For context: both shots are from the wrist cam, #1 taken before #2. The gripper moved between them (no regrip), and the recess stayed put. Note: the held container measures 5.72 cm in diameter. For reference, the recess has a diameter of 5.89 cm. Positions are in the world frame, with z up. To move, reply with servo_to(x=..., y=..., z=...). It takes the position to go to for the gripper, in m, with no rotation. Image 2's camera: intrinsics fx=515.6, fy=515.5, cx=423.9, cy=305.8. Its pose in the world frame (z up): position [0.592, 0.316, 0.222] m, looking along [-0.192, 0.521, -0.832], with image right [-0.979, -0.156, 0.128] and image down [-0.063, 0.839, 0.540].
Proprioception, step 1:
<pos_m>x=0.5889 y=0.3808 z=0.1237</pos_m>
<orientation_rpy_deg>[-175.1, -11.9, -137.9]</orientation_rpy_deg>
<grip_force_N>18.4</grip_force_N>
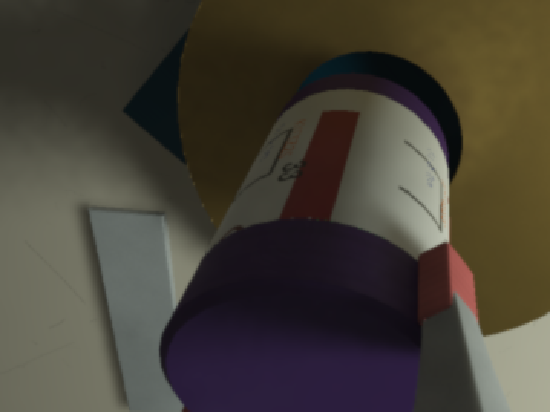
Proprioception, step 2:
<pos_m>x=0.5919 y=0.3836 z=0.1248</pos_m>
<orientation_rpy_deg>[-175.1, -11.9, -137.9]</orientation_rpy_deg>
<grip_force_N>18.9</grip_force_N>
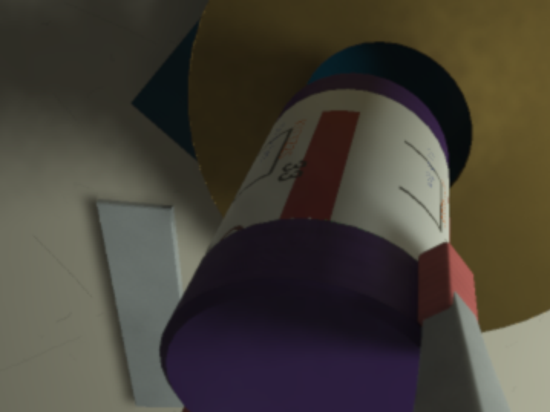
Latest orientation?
[-175.1, -11.9, -137.9]

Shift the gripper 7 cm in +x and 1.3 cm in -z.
servo_to(x=0.6619, y=0.3836, z=0.1118)
